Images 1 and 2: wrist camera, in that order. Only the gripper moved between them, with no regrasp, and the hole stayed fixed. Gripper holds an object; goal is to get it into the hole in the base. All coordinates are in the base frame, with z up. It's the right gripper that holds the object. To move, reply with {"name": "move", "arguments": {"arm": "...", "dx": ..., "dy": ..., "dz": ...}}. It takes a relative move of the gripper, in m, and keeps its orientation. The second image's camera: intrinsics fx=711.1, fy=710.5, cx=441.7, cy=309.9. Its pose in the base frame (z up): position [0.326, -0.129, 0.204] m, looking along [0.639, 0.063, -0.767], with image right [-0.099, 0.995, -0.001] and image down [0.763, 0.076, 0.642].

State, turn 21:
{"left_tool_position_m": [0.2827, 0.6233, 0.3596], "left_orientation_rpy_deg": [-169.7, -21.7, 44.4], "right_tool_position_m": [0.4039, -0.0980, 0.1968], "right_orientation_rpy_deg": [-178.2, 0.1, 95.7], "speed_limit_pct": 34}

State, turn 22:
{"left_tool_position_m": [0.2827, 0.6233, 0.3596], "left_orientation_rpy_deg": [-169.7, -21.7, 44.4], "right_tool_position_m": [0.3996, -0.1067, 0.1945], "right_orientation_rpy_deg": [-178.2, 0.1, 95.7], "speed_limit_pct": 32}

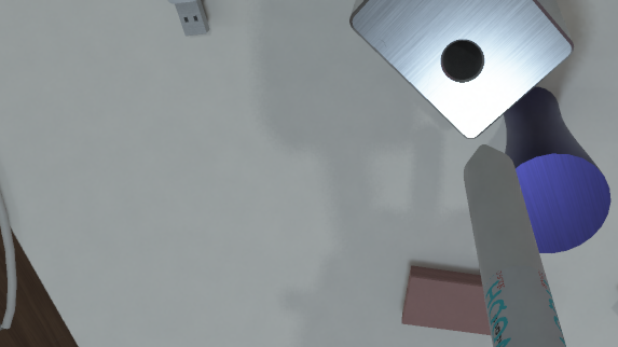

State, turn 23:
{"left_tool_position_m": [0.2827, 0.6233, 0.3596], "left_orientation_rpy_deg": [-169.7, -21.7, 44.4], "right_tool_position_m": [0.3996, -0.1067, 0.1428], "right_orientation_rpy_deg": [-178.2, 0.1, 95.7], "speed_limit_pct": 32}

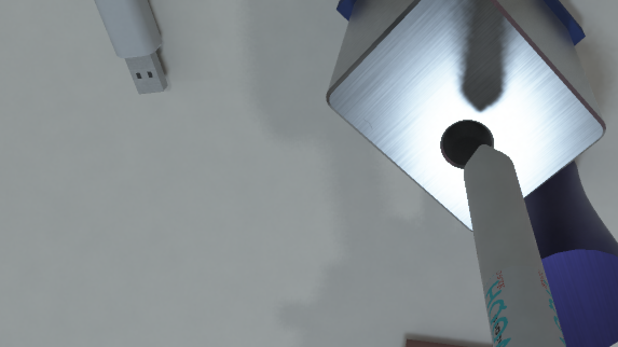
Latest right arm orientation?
[-178.2, 0.1, 95.7]

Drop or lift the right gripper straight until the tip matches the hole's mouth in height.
{"name": "move", "arguments": {"arm": "right", "dx": 0.0000, "dy": 0.0000, "dz": -0.0098}}

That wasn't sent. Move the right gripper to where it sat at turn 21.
{"name": "move", "arguments": {"arm": "right", "dx": 0.0043, "dy": 0.0087, "dz": 0.0540}}

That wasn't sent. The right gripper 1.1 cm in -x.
{"name": "move", "arguments": {"arm": "right", "dx": -0.0110, "dy": 0.0000, "dz": 0.0000}}
